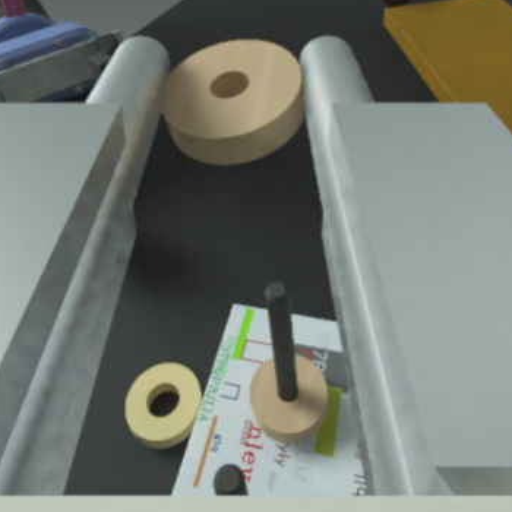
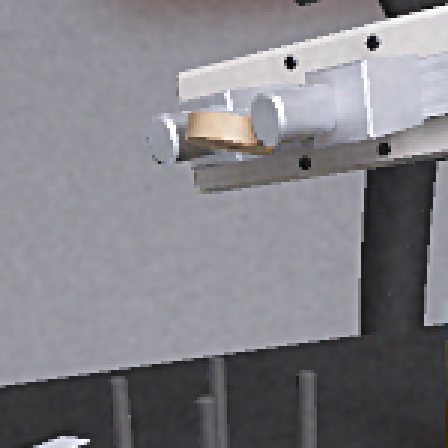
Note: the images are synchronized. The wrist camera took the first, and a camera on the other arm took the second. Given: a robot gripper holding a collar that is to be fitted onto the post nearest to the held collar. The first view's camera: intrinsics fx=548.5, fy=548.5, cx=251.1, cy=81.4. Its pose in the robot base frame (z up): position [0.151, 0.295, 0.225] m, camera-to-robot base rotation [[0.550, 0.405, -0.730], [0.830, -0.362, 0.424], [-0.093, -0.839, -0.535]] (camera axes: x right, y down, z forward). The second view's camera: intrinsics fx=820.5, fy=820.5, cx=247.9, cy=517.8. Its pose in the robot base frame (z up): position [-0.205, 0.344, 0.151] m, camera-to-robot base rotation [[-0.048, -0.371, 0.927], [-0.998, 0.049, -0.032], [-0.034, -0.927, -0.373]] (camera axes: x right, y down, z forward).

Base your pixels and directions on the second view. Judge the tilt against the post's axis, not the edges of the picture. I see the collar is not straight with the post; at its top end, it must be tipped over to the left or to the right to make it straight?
It must be tipped to the left.
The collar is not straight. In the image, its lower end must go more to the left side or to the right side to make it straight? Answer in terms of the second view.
right
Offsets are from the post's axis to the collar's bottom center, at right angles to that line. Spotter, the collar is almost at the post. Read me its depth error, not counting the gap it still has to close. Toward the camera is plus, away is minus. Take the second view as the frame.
-11 mm
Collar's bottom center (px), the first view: x=237, y=111
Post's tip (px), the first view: x=277, y=290
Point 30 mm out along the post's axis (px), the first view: x=269, y=217
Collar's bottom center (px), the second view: x=228, y=147
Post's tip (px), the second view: x=206, y=397
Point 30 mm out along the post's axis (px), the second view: x=200, y=304
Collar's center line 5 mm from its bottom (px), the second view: x=230, y=129
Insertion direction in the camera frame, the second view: [0.03, 0.93, 0.37]
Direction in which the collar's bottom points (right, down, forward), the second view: [-0.13, 0.94, 0.30]
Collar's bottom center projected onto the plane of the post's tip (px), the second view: x=238, y=388
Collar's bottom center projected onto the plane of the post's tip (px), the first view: x=267, y=339
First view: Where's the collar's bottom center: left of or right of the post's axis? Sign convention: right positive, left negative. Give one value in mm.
-4
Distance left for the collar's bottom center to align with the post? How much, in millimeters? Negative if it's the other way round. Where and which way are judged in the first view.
-4
